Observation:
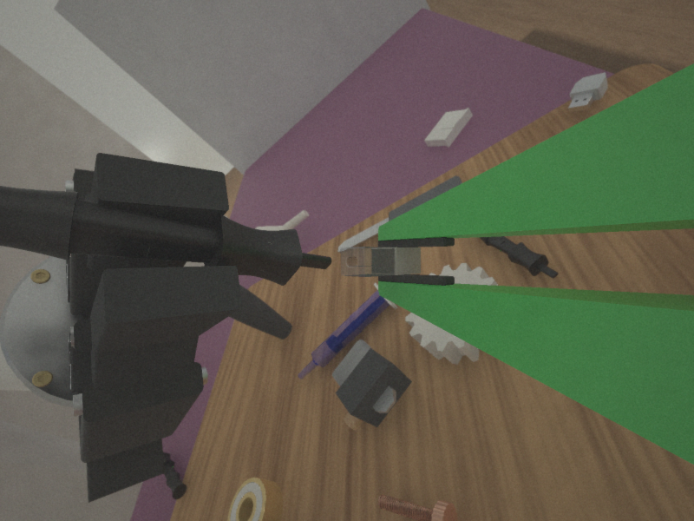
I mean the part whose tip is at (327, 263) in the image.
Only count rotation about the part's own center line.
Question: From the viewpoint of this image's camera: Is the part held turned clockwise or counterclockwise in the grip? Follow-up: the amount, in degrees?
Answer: Counterclockwise, 18 deg
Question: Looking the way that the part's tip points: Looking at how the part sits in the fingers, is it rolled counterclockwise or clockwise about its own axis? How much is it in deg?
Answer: Counterclockwise, 18 deg
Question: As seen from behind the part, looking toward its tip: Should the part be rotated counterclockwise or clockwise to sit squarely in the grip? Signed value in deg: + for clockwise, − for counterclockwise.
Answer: +18
